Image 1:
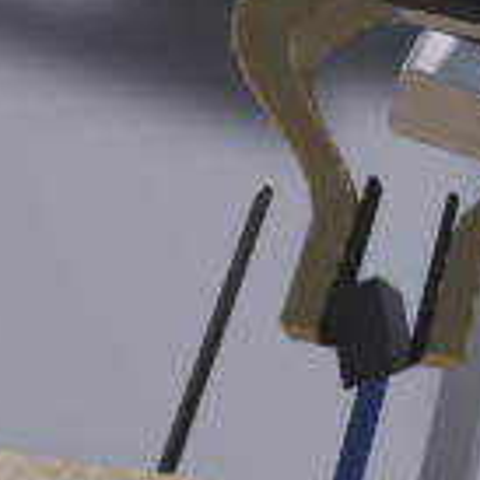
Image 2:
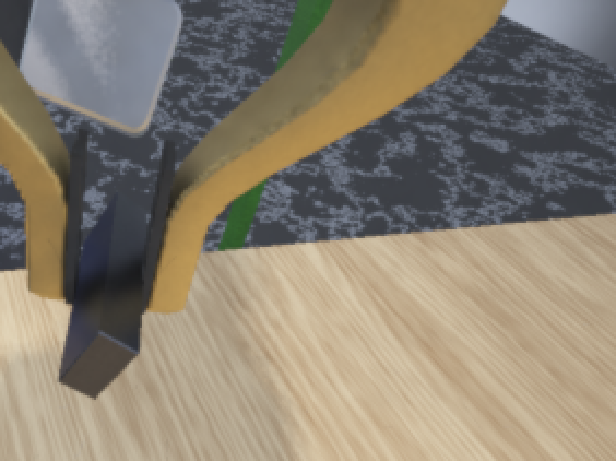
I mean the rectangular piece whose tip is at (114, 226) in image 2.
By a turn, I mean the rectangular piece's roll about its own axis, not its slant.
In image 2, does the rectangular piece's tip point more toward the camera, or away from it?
Away
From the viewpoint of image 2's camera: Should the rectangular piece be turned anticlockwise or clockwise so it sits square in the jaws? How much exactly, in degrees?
27° anticlockwise
